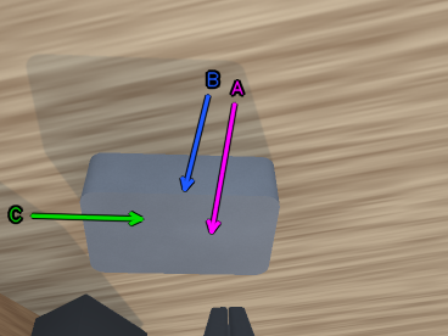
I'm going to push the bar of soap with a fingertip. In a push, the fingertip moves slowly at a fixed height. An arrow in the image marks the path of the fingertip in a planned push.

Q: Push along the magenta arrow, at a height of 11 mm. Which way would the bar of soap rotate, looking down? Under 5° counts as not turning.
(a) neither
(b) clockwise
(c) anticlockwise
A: b
